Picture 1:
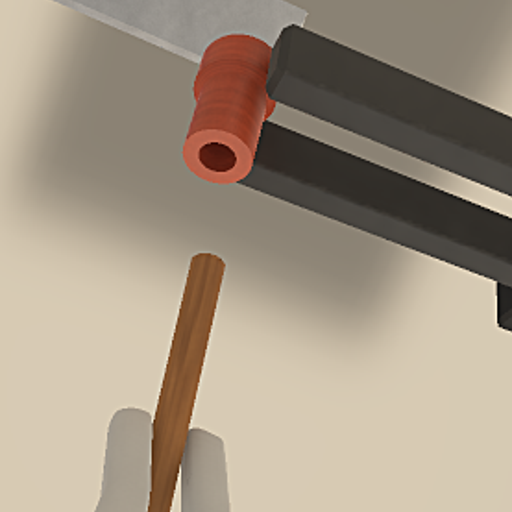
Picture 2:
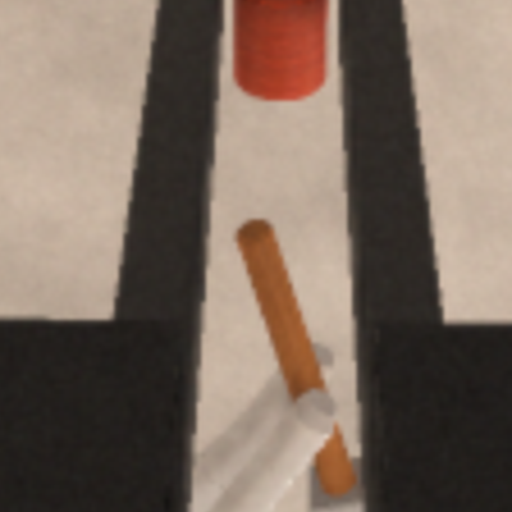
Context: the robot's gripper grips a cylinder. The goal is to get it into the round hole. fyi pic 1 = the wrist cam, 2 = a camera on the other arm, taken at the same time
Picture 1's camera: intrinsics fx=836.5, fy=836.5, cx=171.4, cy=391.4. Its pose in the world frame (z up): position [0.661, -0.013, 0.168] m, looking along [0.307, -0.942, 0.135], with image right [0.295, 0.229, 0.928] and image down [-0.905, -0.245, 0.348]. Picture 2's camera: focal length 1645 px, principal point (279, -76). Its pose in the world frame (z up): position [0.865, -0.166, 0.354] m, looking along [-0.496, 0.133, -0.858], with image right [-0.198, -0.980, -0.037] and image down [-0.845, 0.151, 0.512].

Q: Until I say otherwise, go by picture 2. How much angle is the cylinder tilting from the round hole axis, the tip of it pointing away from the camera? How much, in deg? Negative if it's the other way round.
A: 5

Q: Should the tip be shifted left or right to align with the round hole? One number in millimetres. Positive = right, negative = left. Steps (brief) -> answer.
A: Tip at (252, 228), round hole at (280, 74)
Gap along the axis ≈ 23.8 mm
Pushed straight in, it lands at (252, 84)
Its miss has a component of 27.9 px left
Scale that way ≈ 7.76 px/mm
Offset = 27.9 / 7.76 = 3.6 mm
=> 3.6

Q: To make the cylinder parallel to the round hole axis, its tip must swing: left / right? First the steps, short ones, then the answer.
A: Tip at (252, 228)
50 mm back along its center line: (344, 500)
If it were straight, that would be at (253, 486)
The difference has a component of 90.9 px right
At about 6.71 px/mm, that's 90.9 / 6.71 = 13.5 mm
Its back end leans asin(13.5 / 50) = 16° that way, so its tip points left
=> right

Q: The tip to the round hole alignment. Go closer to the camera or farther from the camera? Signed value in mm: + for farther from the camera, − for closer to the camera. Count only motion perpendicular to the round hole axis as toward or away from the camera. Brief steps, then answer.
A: Picture 2: tip at (252, 228), round hole at (280, 74)
Picture 1: tip at (209, 258), round hole at (217, 157)
Let g be the gap along the axis, d the offset away from picture 2's camera, and s the offset to the right in picture 2
s ≈ -3.6 mm
In picture 2 it looks 20.8 mm out along the axis: 0.82 g - 0.57 d - 0.01 s = 20.8
In picture 1 it looks 3.0 mm across the axis (right is positive): -0.98 d - 0.18 s = 3.0
Solving: g = 23.7 mm, d = -2.4 mm
=> 2.4
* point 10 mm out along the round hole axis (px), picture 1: (205, 200)
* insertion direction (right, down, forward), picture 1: [0.22, -0.84, 0.49]
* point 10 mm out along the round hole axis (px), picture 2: (279, 136)
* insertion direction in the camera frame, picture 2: [0.01, -0.87, -0.50]
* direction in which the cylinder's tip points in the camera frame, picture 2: [-0.27, -0.88, -0.40]
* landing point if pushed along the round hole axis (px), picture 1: (238, 149)
